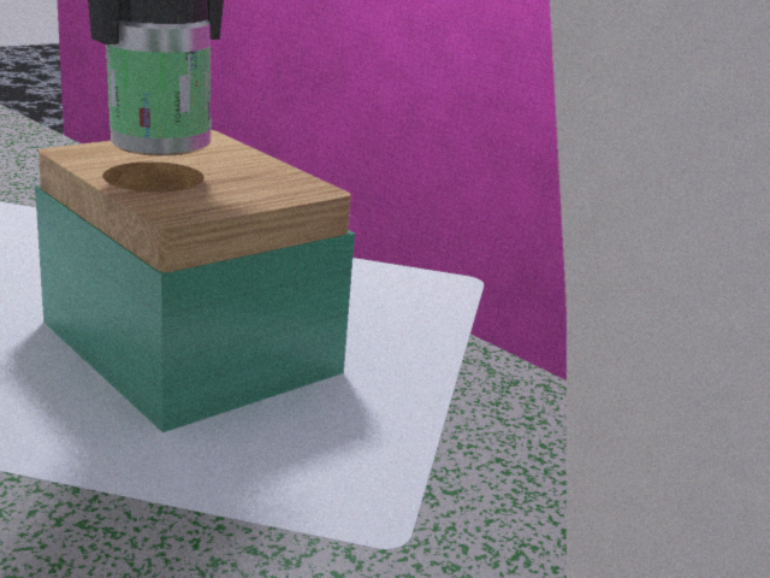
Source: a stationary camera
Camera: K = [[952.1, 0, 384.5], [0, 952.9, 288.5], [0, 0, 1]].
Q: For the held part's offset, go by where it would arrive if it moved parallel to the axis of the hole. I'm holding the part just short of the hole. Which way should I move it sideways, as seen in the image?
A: Left.
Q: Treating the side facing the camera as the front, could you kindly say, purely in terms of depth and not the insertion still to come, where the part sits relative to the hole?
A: In front of it
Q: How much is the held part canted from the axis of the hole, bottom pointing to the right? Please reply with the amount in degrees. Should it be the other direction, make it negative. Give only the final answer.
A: 1
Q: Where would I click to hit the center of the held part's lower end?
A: (161,143)
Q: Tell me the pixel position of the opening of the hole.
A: (153,176)
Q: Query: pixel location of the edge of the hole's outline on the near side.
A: (153,191)
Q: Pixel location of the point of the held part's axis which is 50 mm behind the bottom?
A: (158,47)
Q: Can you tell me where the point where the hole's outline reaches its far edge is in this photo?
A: (153,161)
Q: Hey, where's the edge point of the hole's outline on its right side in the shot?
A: (204,177)
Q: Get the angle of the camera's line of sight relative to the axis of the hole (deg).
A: 72°
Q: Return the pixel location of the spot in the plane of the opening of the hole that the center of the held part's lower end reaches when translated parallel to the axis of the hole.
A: (161,179)
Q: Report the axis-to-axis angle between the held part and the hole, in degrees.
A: 1°
